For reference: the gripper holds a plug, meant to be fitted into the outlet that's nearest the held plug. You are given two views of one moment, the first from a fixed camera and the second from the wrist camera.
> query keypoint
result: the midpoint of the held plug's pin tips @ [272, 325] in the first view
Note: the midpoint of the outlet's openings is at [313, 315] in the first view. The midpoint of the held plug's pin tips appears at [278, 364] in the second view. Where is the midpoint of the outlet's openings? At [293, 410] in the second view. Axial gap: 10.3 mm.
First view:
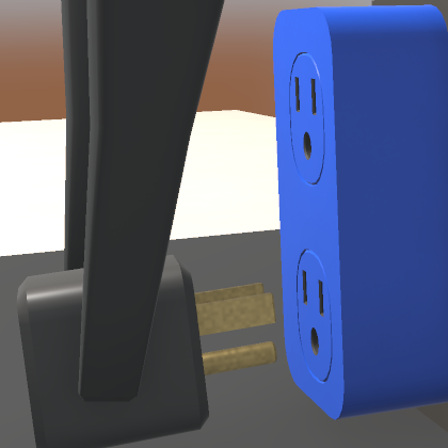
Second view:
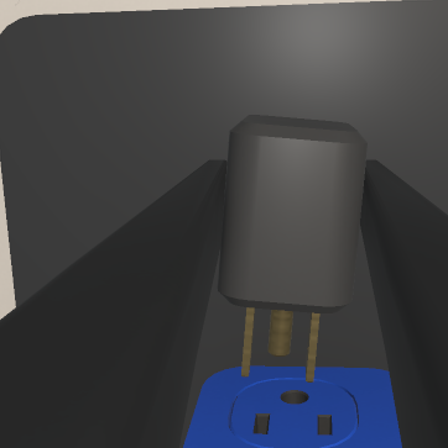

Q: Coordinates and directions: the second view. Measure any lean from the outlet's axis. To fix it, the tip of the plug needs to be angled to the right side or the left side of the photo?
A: It needs to be angled to the right side.

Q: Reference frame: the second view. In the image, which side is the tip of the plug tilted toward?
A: Left

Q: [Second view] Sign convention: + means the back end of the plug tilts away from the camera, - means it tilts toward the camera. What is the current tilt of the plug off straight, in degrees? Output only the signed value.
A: +4

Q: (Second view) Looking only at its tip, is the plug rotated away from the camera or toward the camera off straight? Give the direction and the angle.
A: Toward the camera, 4°

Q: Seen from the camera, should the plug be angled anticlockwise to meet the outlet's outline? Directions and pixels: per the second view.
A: No

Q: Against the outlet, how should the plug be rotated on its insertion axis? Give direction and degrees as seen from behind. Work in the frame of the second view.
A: Clockwise 2°

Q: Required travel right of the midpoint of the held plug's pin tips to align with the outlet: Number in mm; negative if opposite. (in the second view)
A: 3

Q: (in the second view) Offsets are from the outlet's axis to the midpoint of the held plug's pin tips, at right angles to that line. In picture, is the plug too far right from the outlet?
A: No
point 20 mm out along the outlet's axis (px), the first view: [224, 326]
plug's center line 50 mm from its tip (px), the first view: [29, 366]
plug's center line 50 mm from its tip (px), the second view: [299, 123]
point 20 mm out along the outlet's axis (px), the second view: [294, 320]
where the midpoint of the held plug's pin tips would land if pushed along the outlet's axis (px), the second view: [278, 410]
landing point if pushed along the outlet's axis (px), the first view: [317, 319]
